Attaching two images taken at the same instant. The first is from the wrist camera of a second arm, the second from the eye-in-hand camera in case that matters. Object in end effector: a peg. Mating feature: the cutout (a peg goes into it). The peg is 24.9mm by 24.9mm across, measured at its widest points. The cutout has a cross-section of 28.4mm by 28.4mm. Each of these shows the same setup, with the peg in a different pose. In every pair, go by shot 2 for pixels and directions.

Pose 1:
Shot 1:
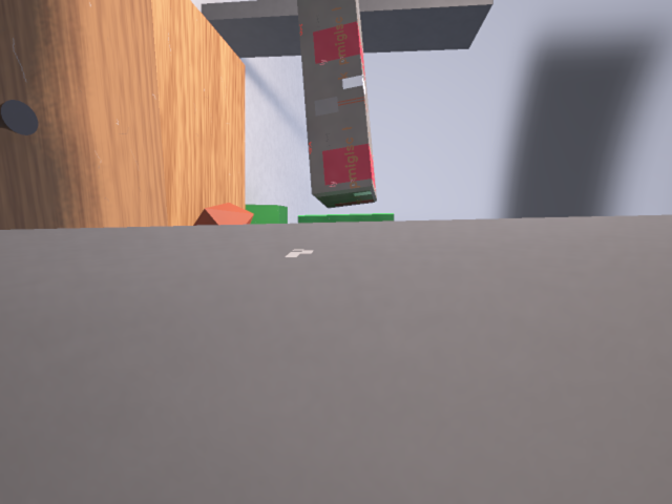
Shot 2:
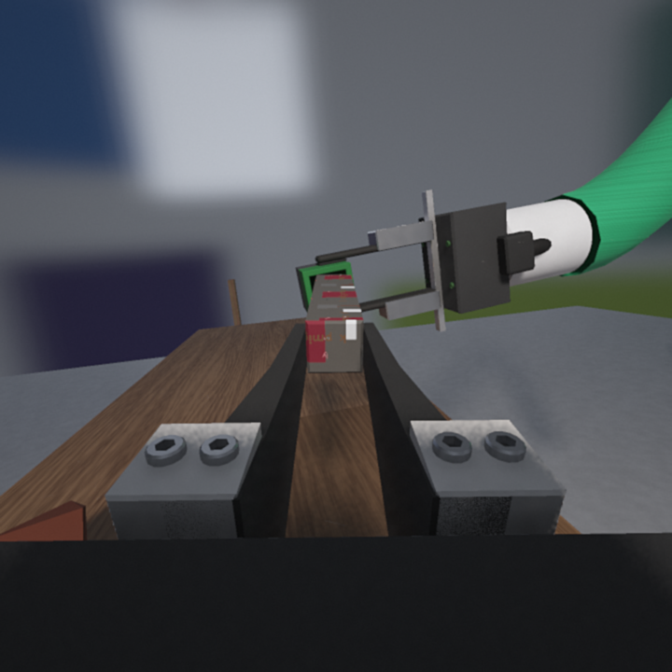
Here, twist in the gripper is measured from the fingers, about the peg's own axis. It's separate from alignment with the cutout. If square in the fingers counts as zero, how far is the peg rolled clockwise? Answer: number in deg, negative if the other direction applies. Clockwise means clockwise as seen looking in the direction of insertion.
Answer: 0
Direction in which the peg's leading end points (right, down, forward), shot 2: [-0.01, -0.34, 0.94]

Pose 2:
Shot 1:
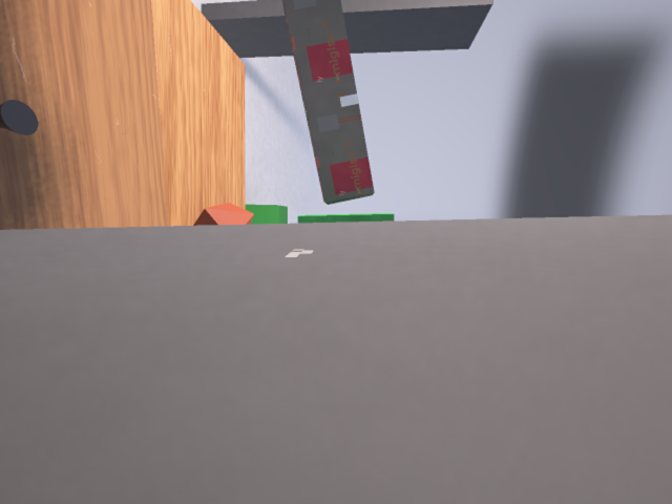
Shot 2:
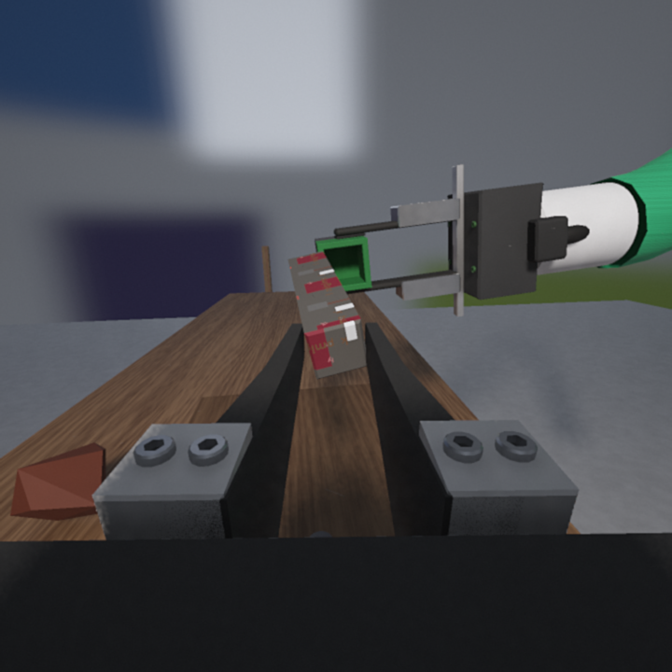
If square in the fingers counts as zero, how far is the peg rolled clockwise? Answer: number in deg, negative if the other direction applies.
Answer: -10
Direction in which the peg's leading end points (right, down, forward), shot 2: [-0.18, -0.47, 0.86]

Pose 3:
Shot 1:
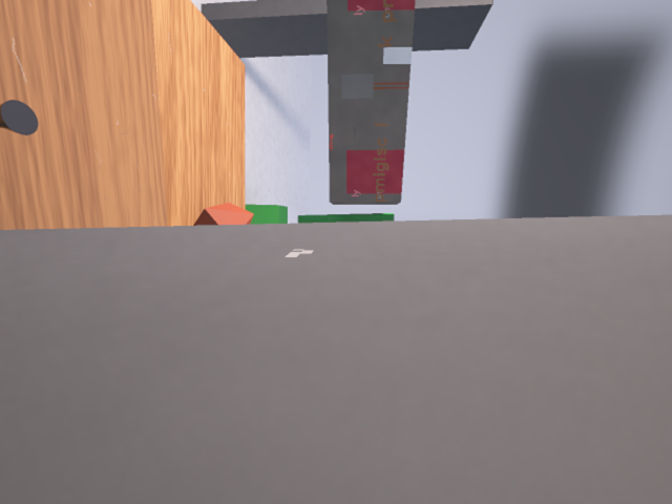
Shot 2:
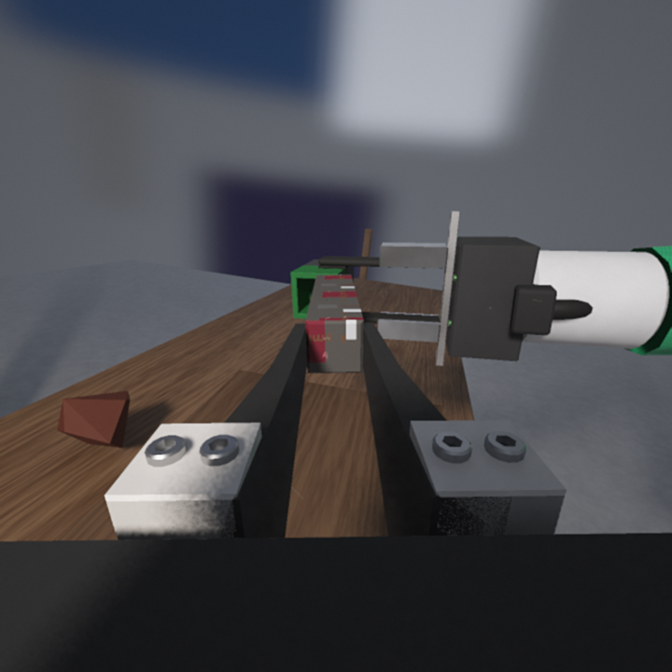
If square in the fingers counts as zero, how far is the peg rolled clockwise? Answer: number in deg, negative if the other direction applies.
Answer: 0
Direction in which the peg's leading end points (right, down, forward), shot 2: [-0.01, -0.34, 0.94]

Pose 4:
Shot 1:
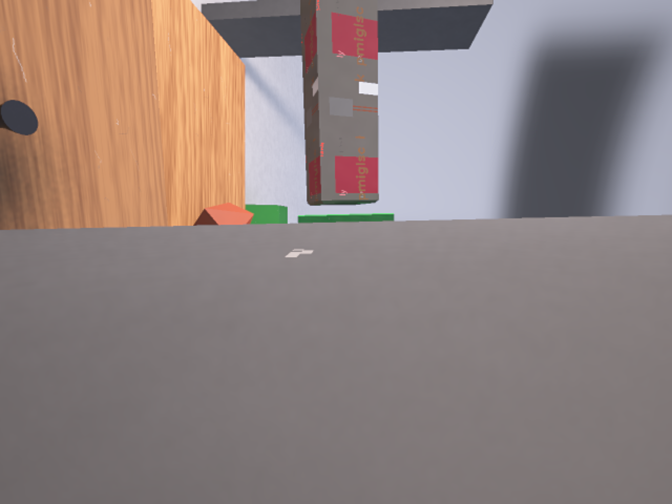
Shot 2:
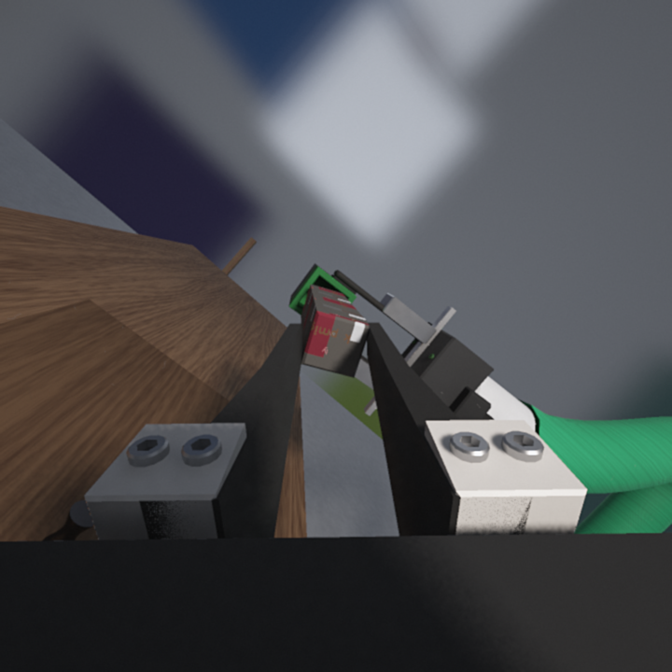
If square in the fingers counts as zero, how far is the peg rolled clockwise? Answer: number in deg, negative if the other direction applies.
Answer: +18
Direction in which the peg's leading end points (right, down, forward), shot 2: [-0.10, -0.24, 0.96]

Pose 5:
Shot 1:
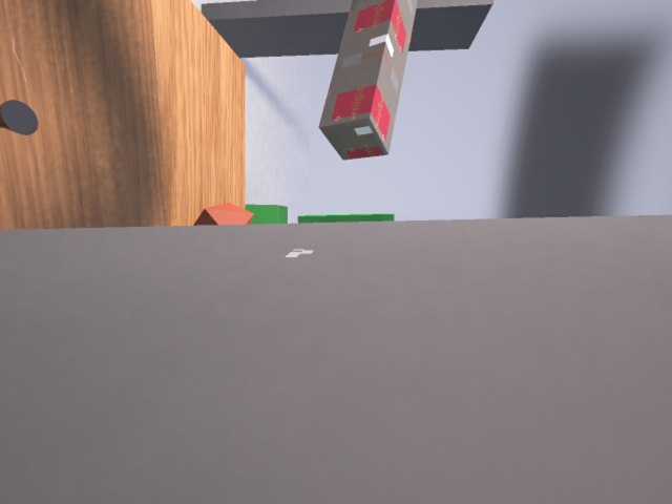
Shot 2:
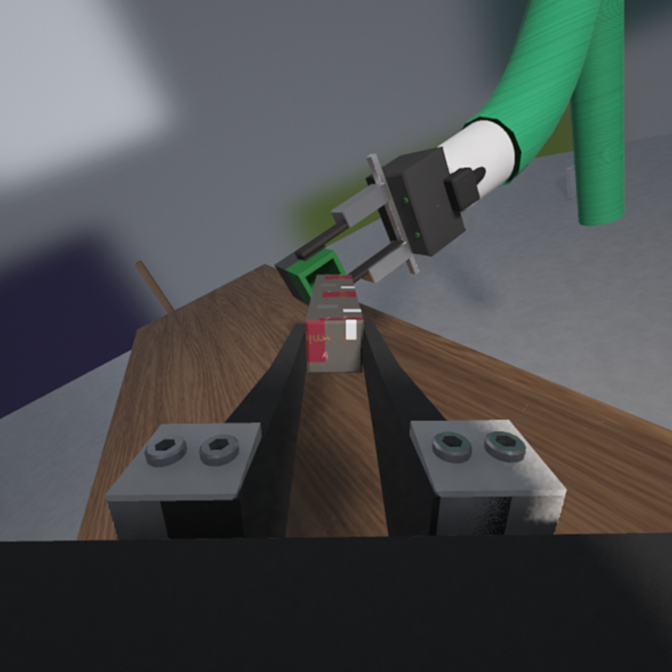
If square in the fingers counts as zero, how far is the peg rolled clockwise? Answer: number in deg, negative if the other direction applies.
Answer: 0
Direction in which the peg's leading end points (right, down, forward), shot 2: [-0.01, -0.34, 0.94]
